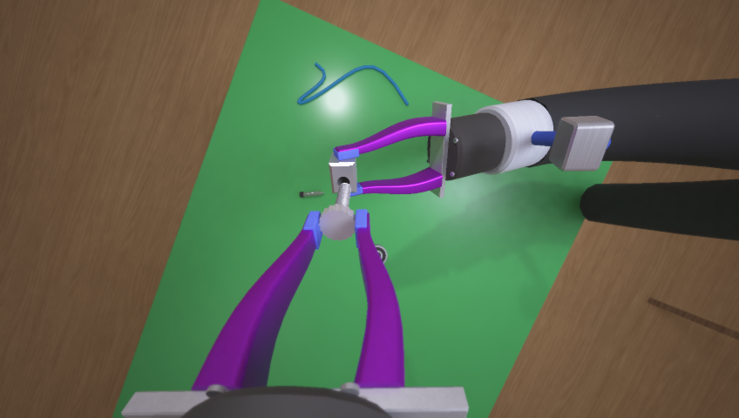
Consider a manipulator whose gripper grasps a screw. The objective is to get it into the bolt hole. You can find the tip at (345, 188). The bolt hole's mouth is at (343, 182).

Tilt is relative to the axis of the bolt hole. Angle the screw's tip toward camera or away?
away

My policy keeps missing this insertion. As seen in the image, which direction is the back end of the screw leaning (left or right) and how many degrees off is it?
Left, 2 degrees

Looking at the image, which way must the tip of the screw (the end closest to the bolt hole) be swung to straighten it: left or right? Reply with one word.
left

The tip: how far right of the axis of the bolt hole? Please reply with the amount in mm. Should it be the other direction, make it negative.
2.0

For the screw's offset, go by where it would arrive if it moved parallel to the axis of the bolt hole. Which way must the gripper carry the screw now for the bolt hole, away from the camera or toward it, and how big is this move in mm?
Away from the camera, 3.3 mm.

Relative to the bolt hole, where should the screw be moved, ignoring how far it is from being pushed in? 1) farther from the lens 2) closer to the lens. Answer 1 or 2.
1
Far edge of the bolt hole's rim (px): (342, 188)
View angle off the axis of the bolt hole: 24 degrees
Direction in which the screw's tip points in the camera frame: [0.01, -0.52, 0.86]
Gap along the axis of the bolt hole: 17.7 mm
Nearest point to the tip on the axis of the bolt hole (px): (342, 191)
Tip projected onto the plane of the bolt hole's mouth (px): (346, 179)
